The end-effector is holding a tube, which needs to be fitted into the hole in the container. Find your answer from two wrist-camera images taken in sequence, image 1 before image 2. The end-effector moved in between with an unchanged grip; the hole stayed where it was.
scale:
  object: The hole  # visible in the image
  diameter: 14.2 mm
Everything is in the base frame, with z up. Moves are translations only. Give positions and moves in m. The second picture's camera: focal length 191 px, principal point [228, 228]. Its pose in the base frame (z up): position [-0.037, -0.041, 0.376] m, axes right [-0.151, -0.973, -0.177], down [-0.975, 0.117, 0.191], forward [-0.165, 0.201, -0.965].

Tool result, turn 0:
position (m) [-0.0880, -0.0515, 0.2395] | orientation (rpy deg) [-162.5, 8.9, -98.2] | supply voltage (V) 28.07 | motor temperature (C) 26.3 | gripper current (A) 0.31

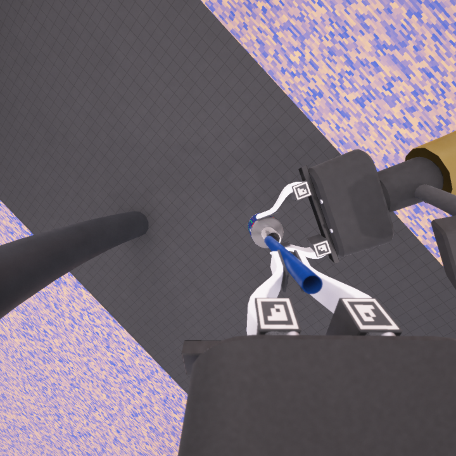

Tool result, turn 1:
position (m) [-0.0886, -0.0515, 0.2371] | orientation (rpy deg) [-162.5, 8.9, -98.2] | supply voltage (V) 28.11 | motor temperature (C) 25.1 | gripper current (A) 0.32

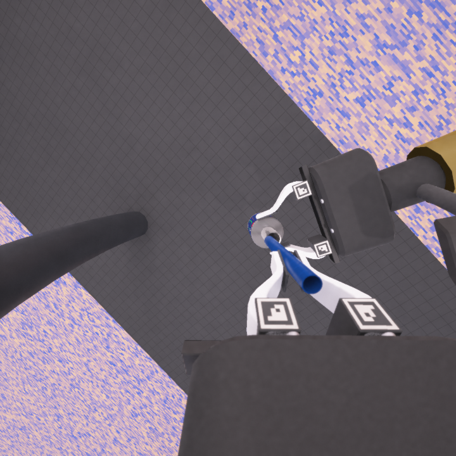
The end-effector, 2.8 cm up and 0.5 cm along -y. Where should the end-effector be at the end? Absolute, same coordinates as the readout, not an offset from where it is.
[-0.0886, -0.0565, 0.2651]
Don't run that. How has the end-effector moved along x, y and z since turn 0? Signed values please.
[-0.0006, 0.0000, -0.0024]
